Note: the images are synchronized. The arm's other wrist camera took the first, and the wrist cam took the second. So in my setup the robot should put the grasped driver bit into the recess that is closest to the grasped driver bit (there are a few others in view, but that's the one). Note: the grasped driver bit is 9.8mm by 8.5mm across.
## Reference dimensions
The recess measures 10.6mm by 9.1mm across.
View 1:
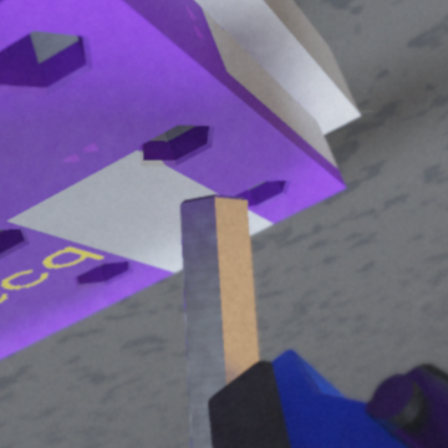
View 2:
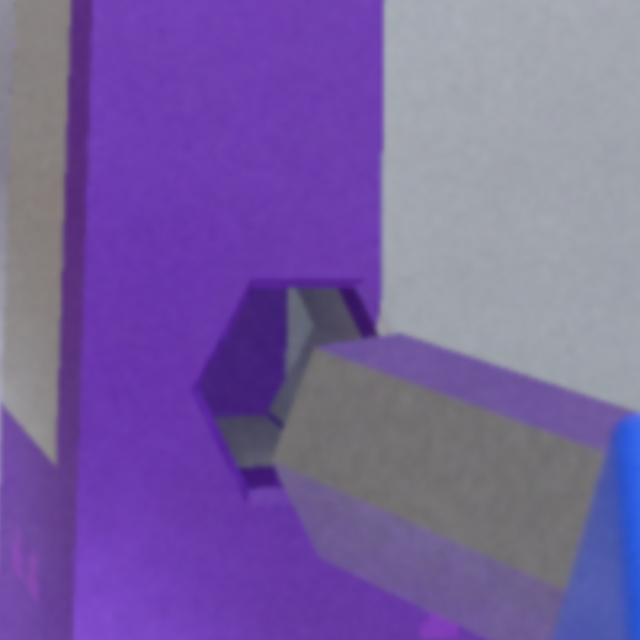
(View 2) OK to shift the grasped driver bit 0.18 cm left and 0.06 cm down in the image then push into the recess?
Not yet. That move goes the wrong way. Tilt the grasped driver bit's tail end 17 degrees left, pivoting on its tip. Turn it 3 degrees clockwise, as seen from its tail end. Move the grasped driver bit 0.18 cm right and 0.06 cm down in the image. Then slide it straight in.
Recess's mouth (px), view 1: (177, 146)
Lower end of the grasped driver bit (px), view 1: (212, 202)
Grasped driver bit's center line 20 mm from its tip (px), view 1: (222, 359)
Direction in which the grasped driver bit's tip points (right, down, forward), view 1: [-0.07, -0.96, 0.27]
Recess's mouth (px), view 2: (307, 390)
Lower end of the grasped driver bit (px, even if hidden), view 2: (351, 439)
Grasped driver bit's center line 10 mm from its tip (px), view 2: (521, 508)
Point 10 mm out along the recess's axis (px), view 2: (397, 456)
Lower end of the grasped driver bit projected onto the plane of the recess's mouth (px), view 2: (271, 378)
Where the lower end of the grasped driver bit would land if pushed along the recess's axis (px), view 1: (190, 141)
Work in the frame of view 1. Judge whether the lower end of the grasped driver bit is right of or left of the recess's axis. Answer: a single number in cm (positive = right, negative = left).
0.19
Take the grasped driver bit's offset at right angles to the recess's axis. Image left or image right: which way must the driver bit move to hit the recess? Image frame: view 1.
Image left
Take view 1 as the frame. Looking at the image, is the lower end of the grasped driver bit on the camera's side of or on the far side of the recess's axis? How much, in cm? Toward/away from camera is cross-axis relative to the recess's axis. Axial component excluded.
Camera's side, 0.01 cm
